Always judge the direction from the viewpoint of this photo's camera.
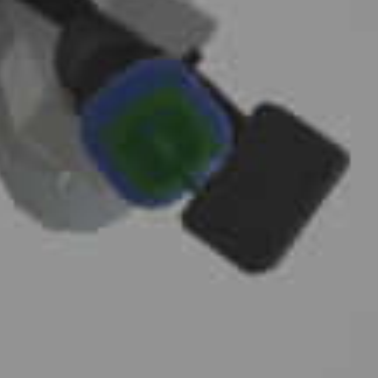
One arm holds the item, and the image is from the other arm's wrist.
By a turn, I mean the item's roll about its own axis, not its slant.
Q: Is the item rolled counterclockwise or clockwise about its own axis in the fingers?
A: Clockwise
